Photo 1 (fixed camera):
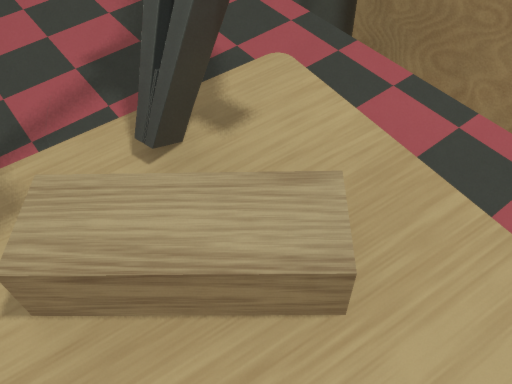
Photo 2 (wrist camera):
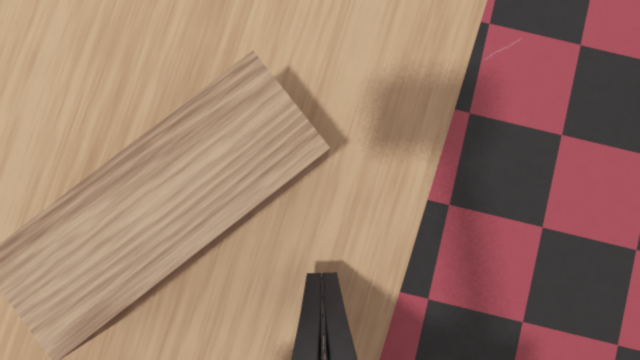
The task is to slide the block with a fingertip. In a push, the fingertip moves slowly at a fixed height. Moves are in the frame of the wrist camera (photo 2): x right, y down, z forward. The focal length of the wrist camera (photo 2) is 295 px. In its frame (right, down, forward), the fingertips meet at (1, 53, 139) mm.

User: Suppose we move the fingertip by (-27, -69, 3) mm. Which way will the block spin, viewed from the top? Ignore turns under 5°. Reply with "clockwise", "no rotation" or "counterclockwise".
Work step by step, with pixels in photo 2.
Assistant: The push goes from (322, 291) to (265, 146).
In photo 2, it goes mostly up.
The center of mass is at (177, 201). Projected to the push's height, it's at (188, 201).
The push's line passes right of the center of mass.
Pushing up, right of the center of mass, turns it counterclockwise.
Answer: counterclockwise
